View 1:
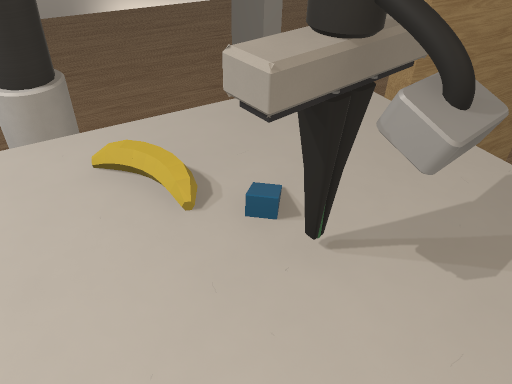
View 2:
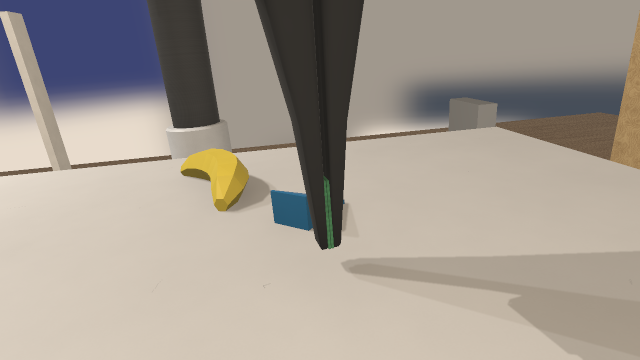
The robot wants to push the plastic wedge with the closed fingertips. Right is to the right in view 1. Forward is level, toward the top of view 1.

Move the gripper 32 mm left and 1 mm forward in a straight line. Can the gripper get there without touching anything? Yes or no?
Yes
